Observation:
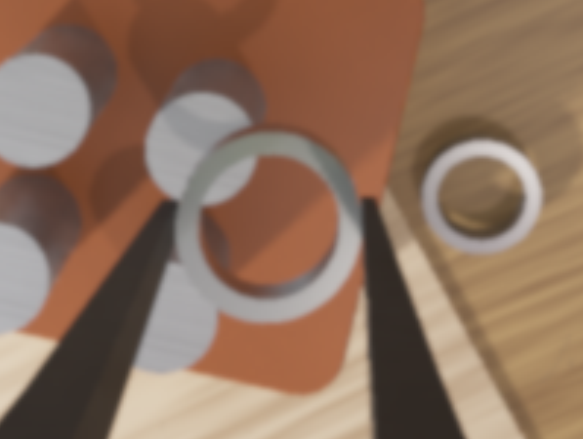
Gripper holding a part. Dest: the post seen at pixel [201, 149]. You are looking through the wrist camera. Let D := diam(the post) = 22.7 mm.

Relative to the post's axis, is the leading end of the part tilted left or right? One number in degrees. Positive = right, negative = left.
-2
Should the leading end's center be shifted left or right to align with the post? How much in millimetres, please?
Left, 15.8 mm
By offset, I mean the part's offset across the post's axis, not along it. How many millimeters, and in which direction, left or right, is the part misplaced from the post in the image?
15.8 mm, right
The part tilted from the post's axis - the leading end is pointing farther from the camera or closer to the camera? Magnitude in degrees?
Farther, 3 degrees
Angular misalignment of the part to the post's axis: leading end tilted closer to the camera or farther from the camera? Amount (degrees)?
Farther, 3 degrees
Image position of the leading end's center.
(270, 213)
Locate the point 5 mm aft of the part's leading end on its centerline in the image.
(269, 224)
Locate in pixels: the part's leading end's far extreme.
(246, 303)
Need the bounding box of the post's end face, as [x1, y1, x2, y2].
[146, 93, 256, 204]
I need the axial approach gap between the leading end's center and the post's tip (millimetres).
27.5 mm
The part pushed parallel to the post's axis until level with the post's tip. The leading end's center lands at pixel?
(278, 157)
